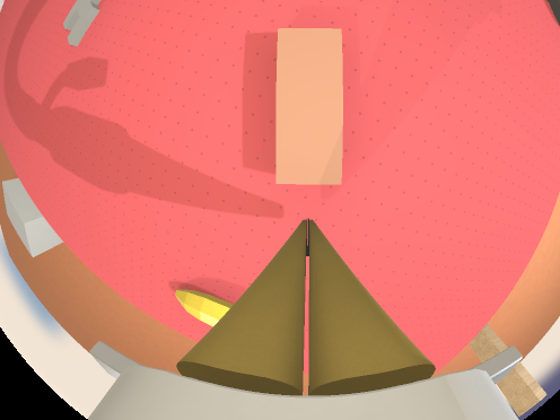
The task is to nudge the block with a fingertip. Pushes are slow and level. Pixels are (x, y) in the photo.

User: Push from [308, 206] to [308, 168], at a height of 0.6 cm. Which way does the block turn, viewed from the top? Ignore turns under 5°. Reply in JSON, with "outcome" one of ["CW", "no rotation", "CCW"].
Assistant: {"outcome": "no rotation"}
